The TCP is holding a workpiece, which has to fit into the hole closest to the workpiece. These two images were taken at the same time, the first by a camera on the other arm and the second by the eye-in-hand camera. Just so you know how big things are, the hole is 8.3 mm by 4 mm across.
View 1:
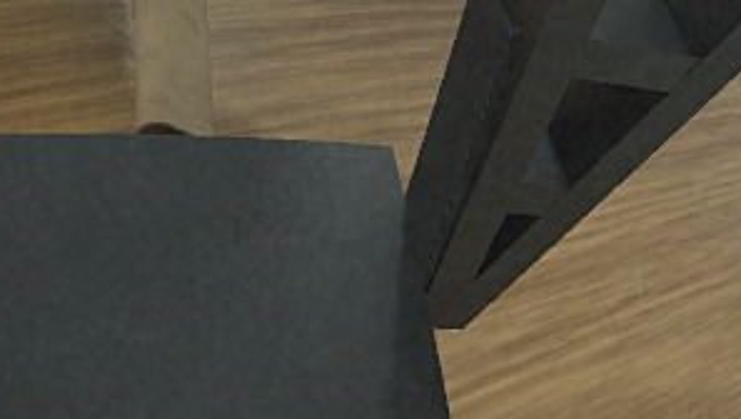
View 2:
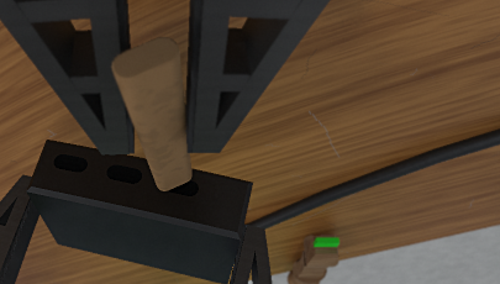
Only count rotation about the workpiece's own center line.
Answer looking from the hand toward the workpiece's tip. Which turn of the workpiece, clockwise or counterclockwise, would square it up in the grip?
clockwise

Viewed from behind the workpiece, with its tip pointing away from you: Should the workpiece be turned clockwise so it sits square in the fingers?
yes

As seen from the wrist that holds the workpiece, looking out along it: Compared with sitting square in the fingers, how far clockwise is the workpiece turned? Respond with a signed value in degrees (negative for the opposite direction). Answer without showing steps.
-23

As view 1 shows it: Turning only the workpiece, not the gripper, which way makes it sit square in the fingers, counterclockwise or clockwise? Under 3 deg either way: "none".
counterclockwise
